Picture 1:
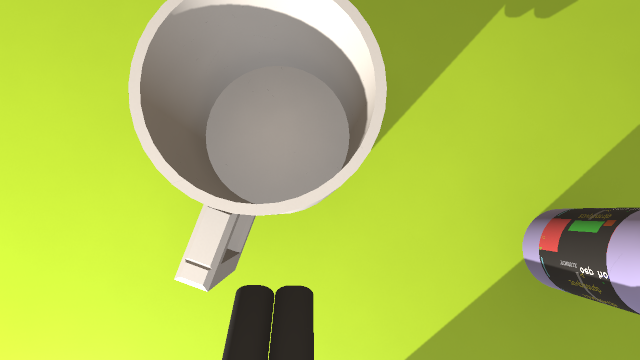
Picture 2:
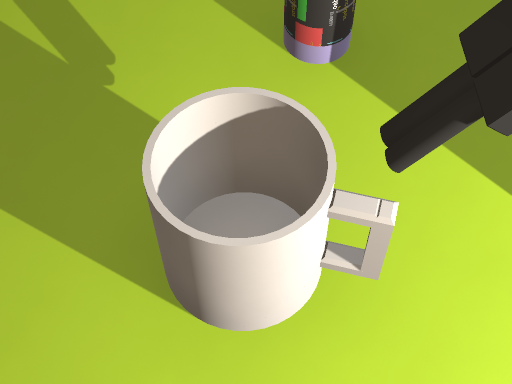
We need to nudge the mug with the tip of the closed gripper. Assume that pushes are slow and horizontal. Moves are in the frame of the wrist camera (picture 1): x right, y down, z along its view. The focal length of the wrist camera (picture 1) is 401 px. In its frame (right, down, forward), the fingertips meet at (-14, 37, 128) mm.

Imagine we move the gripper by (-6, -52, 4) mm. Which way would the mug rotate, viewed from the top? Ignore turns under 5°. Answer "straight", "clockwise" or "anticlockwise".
straight

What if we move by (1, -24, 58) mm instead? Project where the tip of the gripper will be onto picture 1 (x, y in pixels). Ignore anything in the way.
(291, 206)

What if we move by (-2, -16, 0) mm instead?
(267, 243)

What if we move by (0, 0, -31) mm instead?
(260, 331)
